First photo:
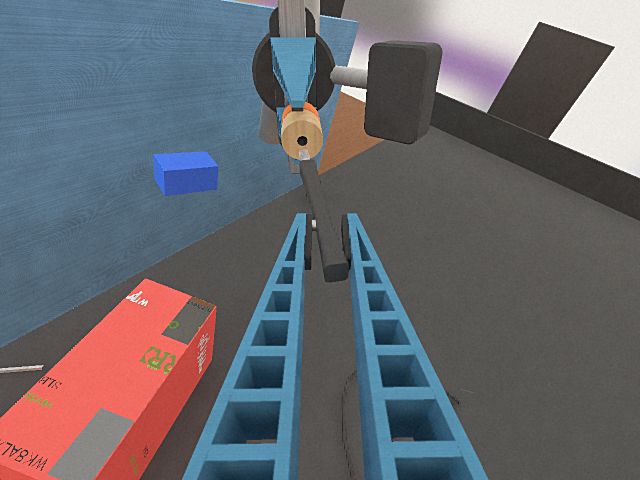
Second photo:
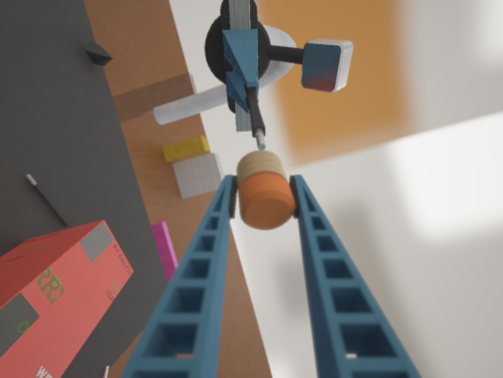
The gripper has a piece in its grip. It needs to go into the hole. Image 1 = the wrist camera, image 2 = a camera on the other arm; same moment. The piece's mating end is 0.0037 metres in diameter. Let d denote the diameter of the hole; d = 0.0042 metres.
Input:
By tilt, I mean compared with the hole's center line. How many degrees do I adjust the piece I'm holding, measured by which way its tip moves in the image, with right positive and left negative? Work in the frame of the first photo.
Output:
5°
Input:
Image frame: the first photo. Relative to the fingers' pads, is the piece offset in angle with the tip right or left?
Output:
left
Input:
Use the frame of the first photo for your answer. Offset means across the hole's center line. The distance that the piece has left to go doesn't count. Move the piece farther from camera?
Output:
Yes
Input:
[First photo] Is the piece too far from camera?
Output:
No
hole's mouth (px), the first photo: (302, 141)
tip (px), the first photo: (303, 152)
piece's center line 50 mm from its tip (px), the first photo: (326, 236)
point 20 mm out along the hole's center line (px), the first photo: (304, 164)
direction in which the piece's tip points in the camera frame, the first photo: [-0.18, -0.67, 0.72]
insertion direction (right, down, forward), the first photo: [-0.09, -0.67, 0.73]
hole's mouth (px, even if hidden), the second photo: (259, 170)
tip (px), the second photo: (261, 147)
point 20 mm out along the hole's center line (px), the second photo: (254, 143)
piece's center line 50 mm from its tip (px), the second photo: (251, 94)
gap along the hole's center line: 16 mm
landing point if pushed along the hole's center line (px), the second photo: (266, 169)
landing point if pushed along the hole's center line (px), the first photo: (302, 134)
